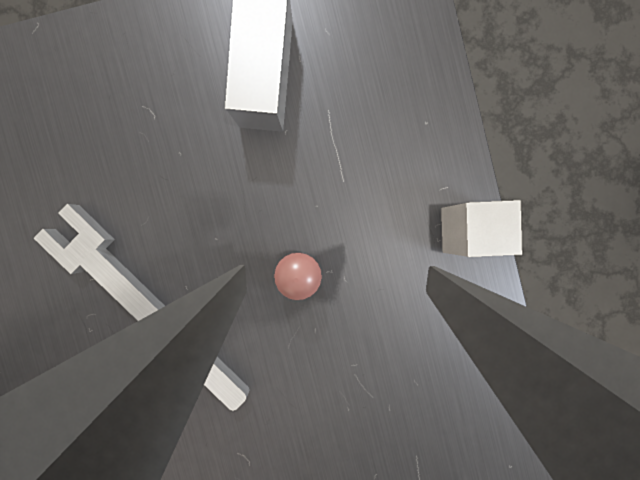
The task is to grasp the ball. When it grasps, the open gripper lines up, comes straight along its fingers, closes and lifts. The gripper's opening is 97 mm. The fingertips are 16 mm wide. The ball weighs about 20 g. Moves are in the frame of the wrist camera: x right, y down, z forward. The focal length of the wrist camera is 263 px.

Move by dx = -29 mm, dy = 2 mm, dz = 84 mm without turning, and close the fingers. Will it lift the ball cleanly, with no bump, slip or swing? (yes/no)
yes

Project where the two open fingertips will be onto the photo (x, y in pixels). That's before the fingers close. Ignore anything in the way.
[239, 265] and [353, 266]

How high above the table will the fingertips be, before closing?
24 mm

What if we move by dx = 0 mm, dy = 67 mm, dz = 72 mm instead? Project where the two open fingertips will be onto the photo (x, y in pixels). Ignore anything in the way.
[271, 347] and [390, 347]

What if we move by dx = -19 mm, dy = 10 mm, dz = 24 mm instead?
[225, 287] and [380, 288]

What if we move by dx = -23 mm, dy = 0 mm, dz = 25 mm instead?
[220, 272] and [374, 272]

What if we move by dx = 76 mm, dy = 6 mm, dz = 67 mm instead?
[365, 273] and [488, 273]

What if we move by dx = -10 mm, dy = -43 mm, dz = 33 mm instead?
[245, 205] and [392, 206]

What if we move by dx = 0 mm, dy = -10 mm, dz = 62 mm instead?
[268, 252] and [394, 253]

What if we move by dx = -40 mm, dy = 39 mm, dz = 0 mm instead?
[171, 350] and [352, 350]

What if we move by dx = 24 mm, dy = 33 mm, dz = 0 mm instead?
[290, 338] and [471, 339]
